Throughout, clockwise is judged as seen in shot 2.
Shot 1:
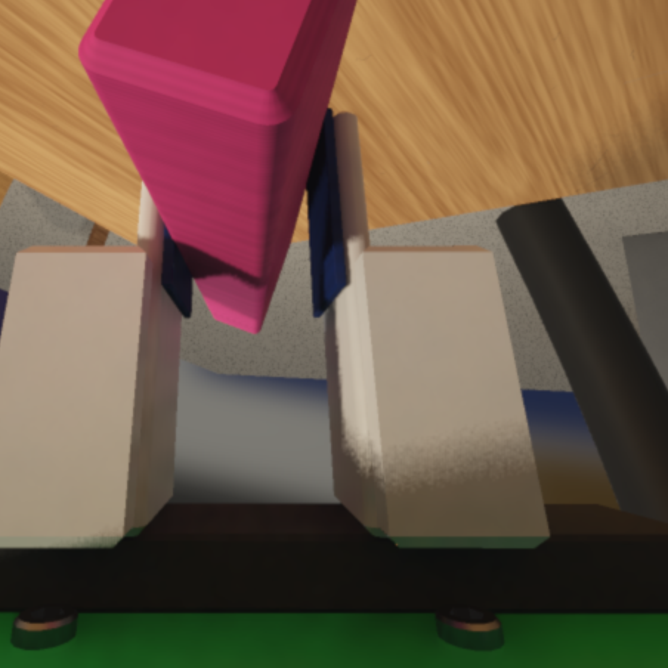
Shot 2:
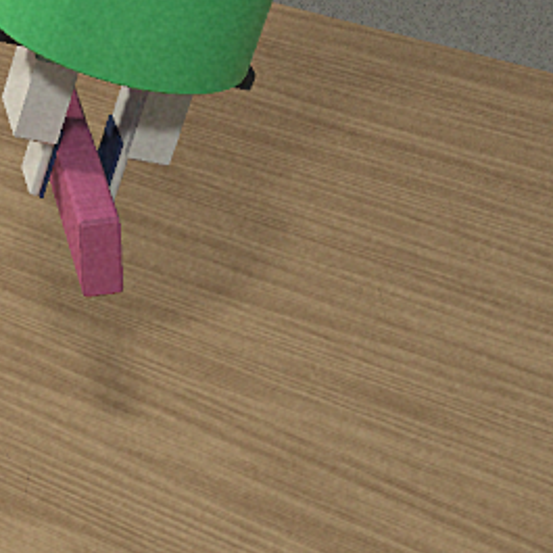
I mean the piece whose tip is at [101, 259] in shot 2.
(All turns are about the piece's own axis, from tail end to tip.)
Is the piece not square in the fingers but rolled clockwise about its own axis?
no
